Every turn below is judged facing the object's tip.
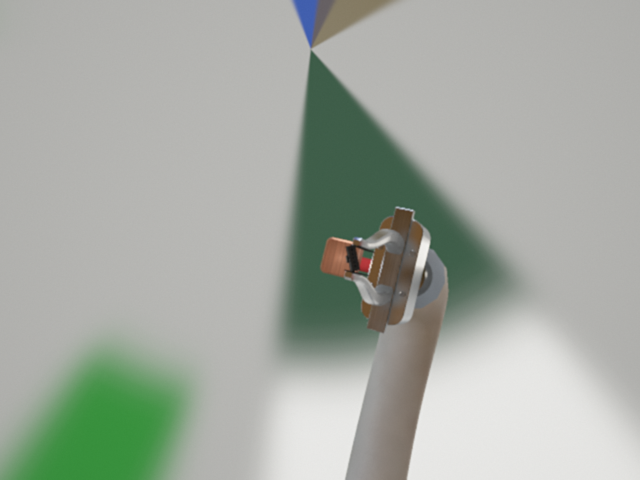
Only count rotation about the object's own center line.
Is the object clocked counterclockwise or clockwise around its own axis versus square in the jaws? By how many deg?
Counterclockwise, 25°

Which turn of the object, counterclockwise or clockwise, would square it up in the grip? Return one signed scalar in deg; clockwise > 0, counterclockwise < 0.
25
